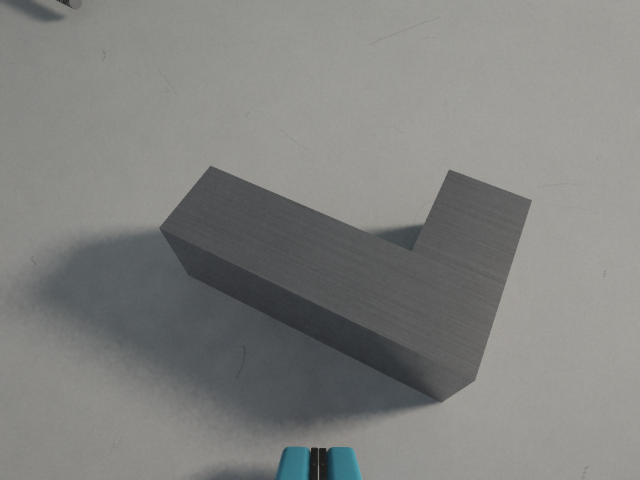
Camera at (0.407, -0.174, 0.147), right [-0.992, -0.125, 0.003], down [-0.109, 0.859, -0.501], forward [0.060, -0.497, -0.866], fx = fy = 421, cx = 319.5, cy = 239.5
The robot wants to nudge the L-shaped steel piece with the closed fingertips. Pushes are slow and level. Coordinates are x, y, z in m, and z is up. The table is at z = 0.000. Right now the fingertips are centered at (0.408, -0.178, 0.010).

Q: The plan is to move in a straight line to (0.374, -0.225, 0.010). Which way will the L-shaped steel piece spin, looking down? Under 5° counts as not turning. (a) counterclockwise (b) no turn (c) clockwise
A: a

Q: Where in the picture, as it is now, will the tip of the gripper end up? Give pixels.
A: (434, 322)

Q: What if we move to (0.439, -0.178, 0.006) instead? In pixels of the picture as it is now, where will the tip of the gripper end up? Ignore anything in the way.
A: (213, 451)
